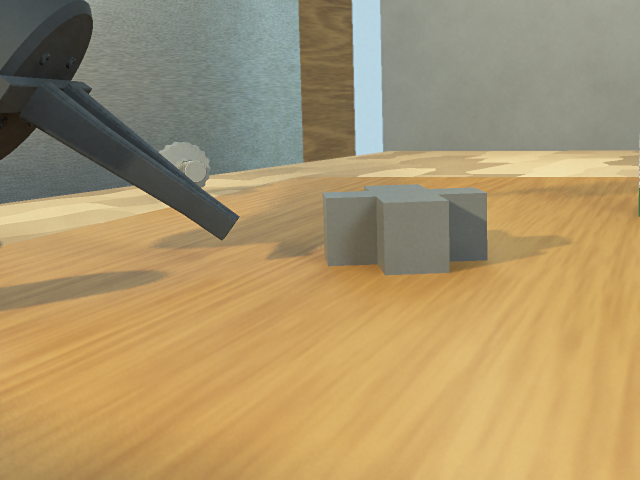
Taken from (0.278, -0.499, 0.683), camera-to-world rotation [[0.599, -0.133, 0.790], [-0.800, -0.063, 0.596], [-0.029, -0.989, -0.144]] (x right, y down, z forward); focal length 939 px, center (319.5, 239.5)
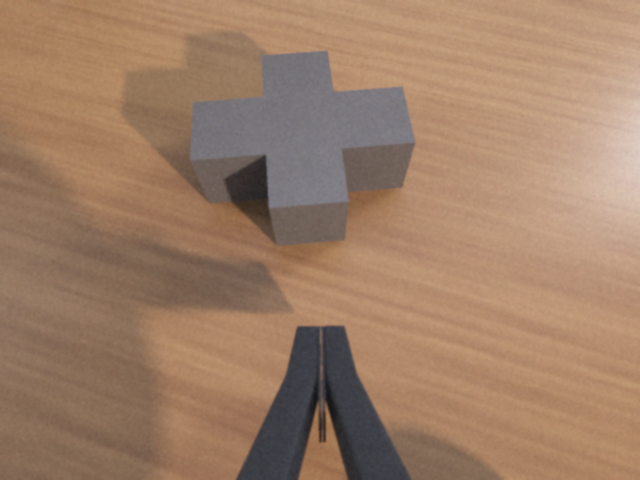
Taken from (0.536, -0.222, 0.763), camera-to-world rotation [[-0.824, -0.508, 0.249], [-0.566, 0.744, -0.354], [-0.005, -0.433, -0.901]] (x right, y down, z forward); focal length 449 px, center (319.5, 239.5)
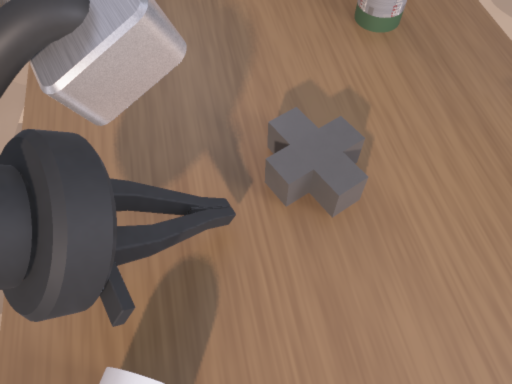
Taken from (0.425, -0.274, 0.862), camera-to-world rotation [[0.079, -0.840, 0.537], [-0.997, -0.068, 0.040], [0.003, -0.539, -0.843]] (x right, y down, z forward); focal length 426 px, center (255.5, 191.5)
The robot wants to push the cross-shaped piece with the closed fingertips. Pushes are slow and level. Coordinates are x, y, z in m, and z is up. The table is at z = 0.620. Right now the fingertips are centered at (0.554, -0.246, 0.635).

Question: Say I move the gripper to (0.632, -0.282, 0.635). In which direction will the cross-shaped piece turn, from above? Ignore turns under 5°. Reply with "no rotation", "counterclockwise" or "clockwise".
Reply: clockwise
